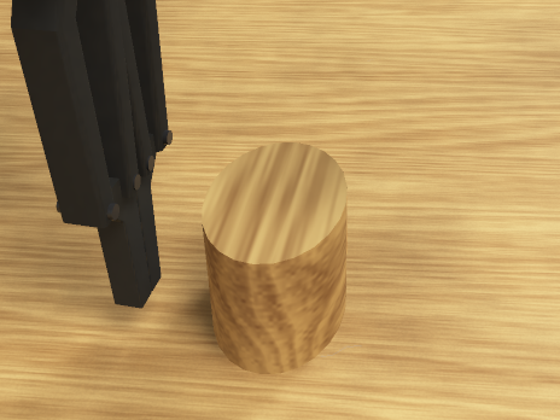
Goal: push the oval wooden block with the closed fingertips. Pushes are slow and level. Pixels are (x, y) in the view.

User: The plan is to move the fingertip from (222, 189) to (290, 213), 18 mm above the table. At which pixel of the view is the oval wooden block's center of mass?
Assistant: (278, 252)

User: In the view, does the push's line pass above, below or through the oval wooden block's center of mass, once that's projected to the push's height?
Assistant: Above it

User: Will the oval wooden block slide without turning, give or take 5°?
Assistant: No
